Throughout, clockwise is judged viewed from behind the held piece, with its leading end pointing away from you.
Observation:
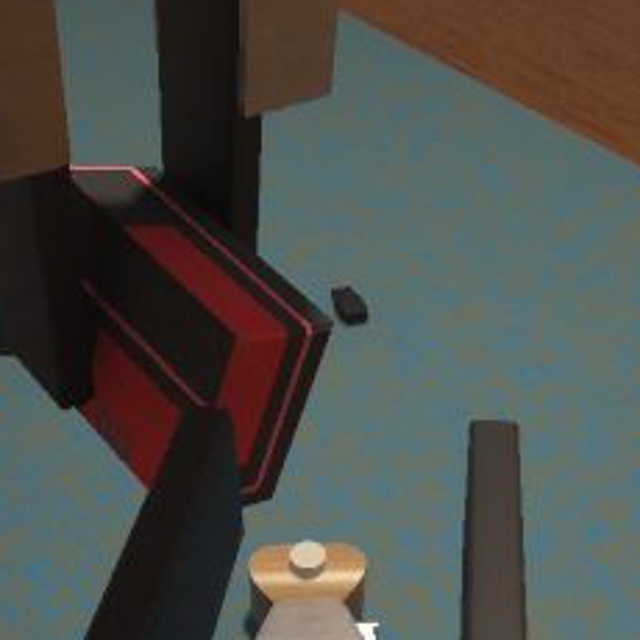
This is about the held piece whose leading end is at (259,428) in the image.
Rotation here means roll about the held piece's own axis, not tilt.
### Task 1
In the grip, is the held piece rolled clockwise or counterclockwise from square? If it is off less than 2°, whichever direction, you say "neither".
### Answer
counterclockwise
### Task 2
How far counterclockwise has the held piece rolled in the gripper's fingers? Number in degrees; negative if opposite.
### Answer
16
